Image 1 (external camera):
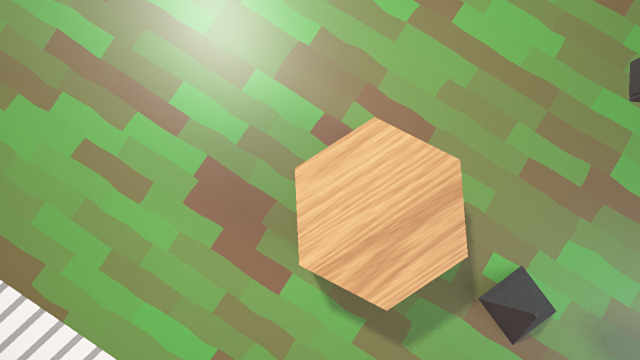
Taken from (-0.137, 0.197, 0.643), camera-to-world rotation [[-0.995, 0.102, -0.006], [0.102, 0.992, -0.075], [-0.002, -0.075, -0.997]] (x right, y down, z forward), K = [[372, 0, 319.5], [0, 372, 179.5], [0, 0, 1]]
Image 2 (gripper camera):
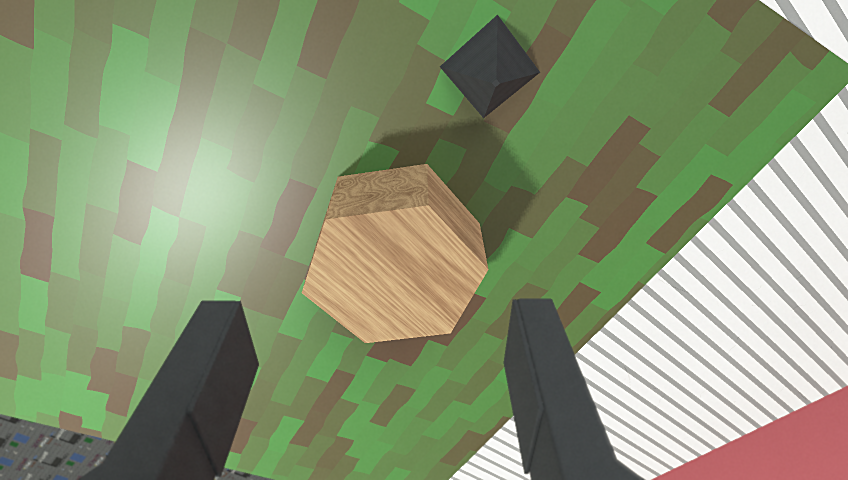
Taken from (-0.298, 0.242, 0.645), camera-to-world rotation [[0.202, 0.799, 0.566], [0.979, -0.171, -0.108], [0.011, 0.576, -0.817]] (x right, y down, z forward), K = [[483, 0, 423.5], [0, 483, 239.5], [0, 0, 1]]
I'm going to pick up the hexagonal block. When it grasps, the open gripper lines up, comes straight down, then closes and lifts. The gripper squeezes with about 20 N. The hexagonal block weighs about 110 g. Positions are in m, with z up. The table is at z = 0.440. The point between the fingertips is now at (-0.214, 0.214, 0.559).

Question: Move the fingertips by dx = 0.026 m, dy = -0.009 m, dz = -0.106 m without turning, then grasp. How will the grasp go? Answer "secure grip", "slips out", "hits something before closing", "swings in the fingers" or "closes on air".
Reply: hits something before closing
